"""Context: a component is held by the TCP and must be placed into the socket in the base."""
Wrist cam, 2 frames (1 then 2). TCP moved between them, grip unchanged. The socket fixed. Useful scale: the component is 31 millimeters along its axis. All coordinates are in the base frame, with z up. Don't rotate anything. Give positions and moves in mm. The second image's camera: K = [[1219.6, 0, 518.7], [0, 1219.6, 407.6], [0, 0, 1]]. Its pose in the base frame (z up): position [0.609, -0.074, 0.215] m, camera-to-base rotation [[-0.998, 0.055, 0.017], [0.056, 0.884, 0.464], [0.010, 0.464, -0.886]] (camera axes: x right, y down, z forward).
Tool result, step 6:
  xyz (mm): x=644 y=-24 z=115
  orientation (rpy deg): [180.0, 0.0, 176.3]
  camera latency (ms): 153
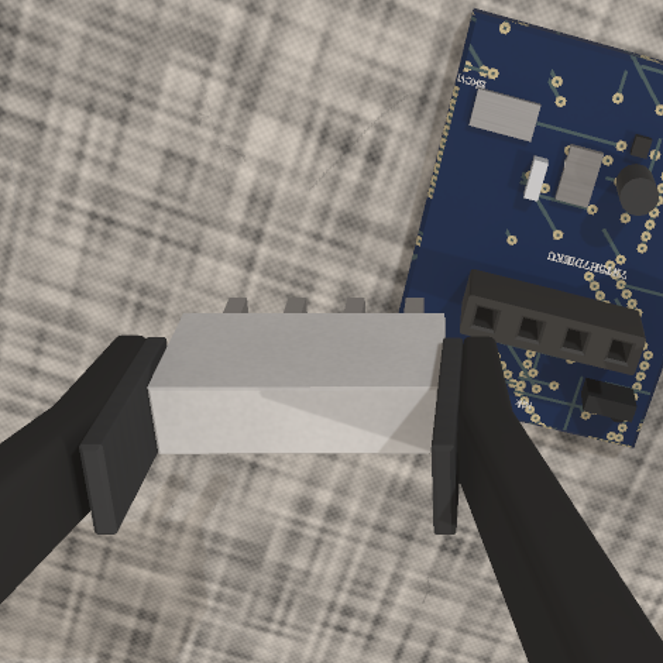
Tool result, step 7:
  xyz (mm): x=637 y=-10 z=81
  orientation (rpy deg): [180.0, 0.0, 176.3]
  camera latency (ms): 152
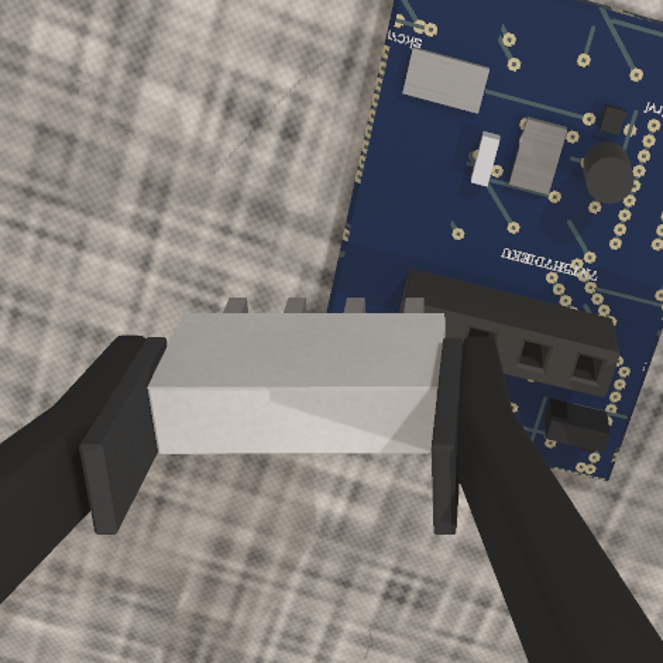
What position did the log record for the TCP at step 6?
x=644 y=-24 z=115
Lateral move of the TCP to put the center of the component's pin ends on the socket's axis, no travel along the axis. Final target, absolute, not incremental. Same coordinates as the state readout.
x=613 y=-1 z=81
